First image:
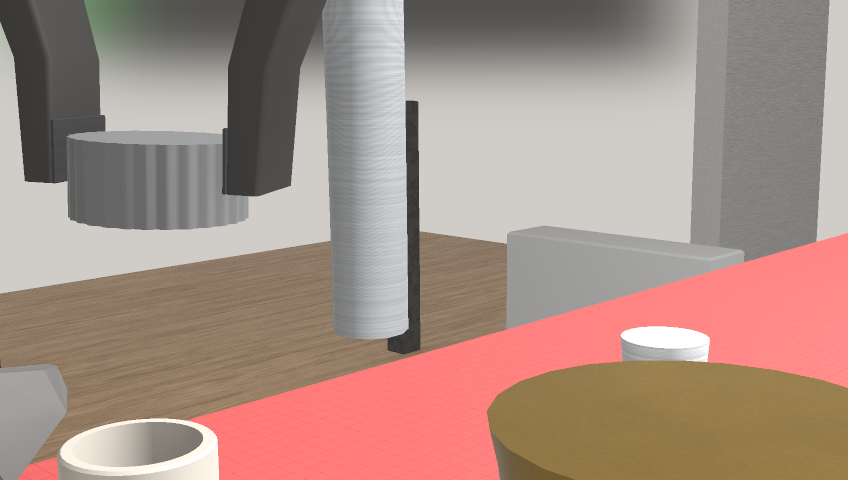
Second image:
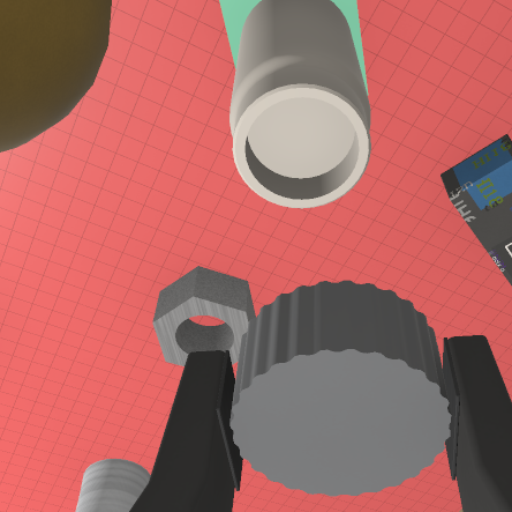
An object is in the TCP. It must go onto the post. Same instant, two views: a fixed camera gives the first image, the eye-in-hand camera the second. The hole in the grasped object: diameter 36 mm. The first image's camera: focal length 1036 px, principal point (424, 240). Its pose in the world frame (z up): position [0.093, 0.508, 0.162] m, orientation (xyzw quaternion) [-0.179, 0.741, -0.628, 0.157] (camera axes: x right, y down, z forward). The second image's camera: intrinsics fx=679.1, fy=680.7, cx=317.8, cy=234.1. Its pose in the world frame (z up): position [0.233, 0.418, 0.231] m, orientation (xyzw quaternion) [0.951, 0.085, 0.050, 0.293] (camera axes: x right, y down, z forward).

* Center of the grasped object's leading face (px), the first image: (160, 215)
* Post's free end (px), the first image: (138, 443)
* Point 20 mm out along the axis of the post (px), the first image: (133, 355)
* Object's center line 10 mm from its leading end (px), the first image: (159, 173)
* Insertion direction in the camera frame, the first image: [0.01, 0.99, 0.16]
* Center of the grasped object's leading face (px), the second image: (338, 357)
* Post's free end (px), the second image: (302, 150)
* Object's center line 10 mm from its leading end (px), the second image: (339, 394)
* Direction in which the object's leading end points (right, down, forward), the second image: [0.00, -0.57, 0.82]
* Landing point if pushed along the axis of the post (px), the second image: (326, 230)
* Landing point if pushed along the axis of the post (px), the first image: (169, 407)

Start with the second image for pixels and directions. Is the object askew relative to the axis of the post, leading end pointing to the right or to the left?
Right

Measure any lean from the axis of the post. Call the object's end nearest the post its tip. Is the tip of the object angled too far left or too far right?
Too far right

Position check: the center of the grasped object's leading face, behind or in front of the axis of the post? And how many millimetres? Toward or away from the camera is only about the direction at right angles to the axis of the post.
24.2 mm behind

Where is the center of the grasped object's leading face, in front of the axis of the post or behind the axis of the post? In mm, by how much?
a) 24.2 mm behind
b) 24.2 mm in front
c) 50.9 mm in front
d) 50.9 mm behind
a

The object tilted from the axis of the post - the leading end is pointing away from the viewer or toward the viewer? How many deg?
0.1° toward

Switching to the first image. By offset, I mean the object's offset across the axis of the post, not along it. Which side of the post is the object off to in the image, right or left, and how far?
Right, 7.4 mm

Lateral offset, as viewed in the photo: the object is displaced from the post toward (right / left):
Right
